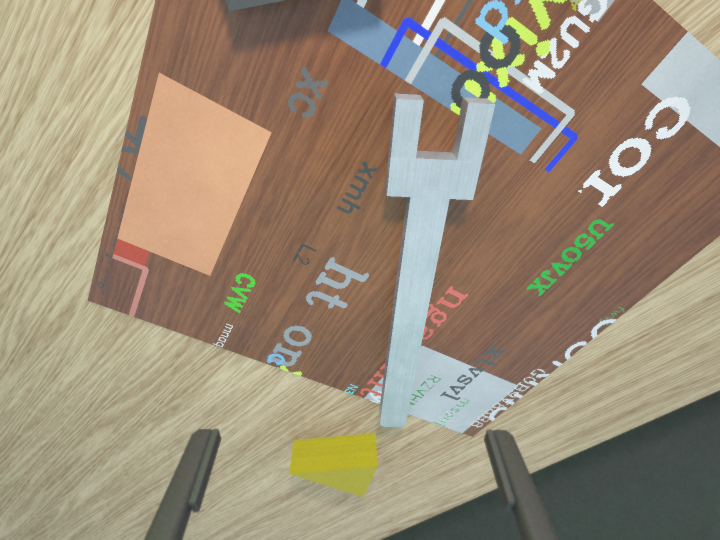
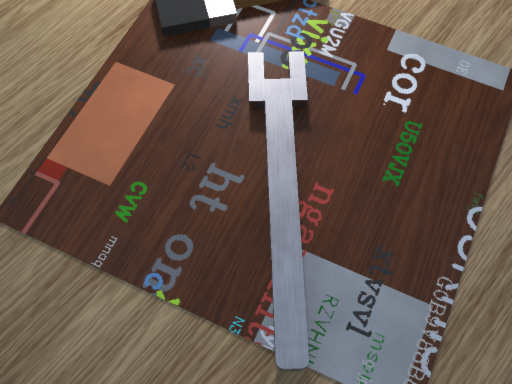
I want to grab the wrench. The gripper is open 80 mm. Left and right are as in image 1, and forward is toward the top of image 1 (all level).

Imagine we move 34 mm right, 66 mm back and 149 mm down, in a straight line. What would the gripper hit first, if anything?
Nothing
